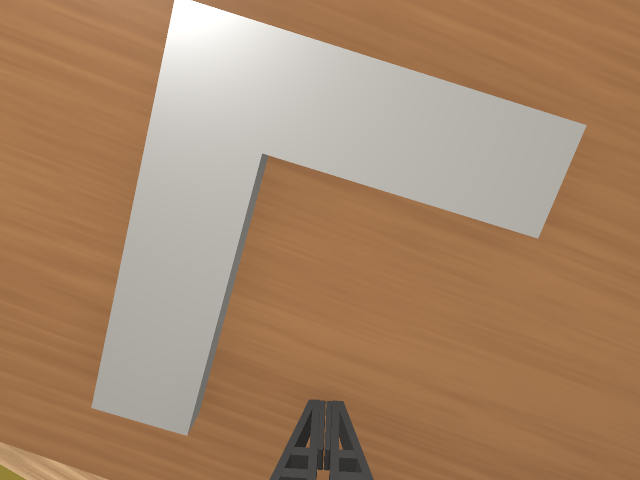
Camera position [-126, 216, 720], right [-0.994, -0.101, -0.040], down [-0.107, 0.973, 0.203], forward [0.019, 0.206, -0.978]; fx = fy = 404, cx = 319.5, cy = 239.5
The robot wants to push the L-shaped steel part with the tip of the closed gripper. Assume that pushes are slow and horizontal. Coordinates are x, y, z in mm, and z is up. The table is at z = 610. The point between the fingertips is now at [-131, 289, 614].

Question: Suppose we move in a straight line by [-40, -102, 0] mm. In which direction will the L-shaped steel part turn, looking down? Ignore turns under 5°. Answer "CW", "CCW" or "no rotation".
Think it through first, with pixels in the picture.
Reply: The push goes from [325, 411] to [536, 51].
In the picture, it goes mostly up.
The center of mass is at [274, 200].
The push's line passes right of the center of mass.
Pushing up, right of the center of mass, turns it counterclockwise.
Answer: CCW
